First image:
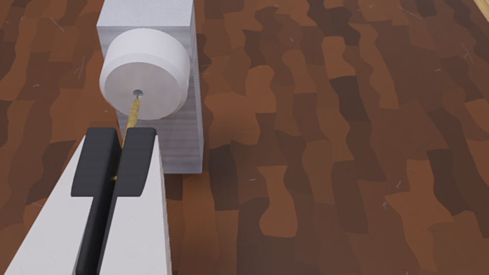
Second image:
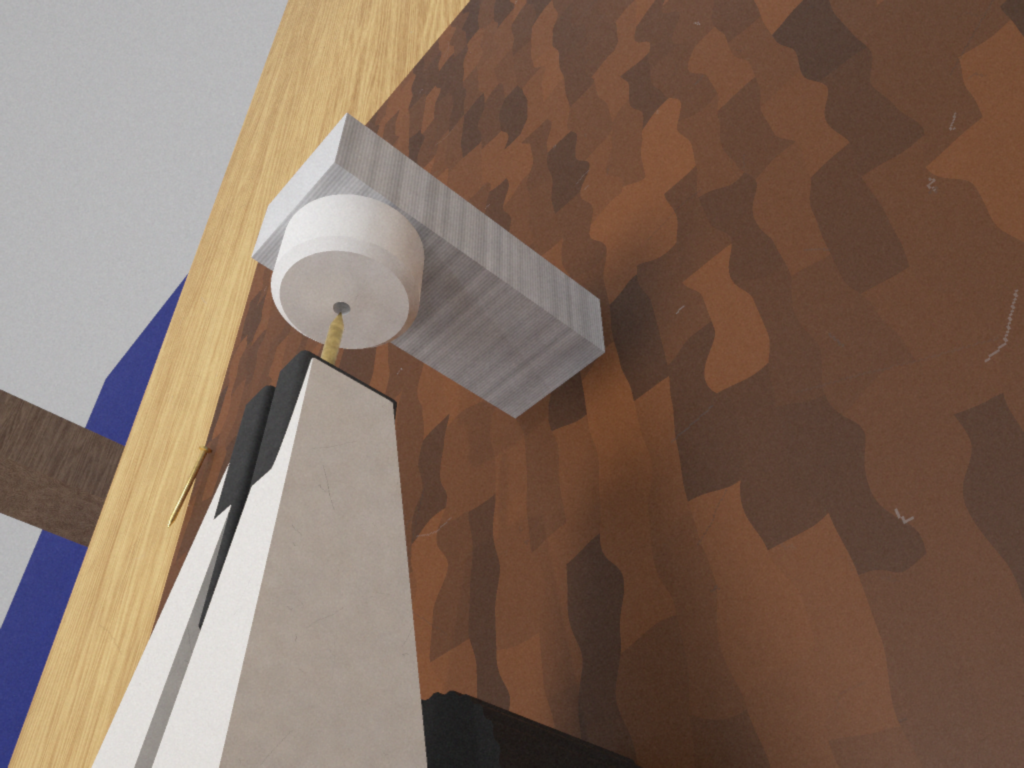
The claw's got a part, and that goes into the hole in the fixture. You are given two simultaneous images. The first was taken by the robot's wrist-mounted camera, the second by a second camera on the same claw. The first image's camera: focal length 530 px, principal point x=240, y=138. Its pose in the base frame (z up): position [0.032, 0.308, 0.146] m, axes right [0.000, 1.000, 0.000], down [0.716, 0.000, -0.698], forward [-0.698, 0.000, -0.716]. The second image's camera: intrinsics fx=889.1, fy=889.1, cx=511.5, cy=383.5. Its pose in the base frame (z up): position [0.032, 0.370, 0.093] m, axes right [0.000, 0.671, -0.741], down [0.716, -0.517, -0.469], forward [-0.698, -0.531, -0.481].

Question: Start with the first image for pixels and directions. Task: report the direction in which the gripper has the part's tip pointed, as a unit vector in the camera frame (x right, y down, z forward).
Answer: [0.00, -0.68, 0.73]

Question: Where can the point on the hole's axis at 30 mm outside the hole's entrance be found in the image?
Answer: x=121, y=176

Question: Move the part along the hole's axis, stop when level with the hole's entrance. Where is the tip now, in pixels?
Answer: x=138, y=93

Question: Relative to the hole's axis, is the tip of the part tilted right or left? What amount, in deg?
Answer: right, 1 degree

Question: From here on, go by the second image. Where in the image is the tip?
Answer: x=340, y=313

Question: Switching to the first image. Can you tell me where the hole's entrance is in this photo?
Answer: x=138, y=93

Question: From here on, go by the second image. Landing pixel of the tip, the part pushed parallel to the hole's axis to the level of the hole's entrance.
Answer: x=341, y=308

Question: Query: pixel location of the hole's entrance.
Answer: x=341, y=308

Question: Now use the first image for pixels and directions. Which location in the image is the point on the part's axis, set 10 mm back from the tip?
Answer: x=132, y=120

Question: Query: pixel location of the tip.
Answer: x=137, y=96

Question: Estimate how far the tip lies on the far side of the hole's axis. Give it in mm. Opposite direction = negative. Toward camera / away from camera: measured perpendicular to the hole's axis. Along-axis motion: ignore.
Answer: 0

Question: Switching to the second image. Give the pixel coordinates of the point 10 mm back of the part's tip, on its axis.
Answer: x=329, y=353

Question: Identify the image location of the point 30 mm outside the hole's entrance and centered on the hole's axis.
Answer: x=313, y=447
